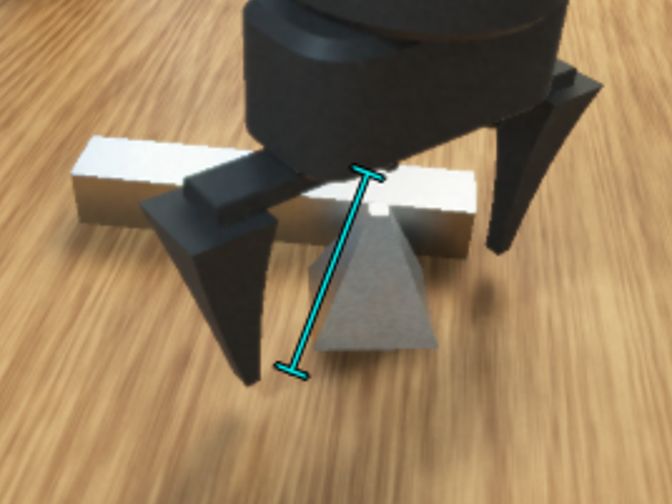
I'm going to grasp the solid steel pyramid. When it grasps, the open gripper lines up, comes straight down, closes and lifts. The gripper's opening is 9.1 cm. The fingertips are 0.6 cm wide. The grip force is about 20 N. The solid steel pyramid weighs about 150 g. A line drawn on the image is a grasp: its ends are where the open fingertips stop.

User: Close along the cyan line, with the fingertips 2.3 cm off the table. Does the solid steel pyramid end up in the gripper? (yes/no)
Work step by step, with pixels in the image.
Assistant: Open fingertips: (291, 370) and (367, 172)
Way in: clear.
The fingers overlap it by 0.6 cm from their tips.
They meet a corner or a slope.
That's too steep for friction to hold.
Answer: no
